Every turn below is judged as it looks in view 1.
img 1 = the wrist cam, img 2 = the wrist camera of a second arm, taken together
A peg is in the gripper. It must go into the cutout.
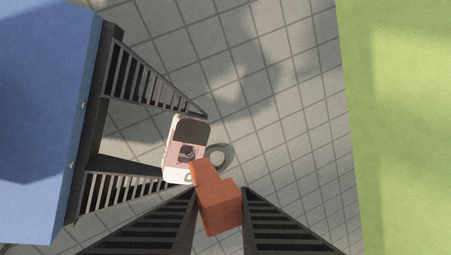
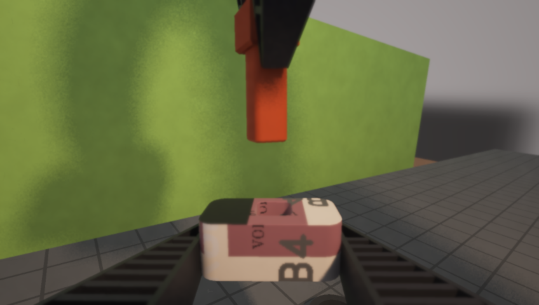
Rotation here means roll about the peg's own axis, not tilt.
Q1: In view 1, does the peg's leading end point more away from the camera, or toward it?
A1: Away
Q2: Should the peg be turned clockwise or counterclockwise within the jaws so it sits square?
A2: Clockwise
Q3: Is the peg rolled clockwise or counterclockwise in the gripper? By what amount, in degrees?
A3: 8° counterclockwise
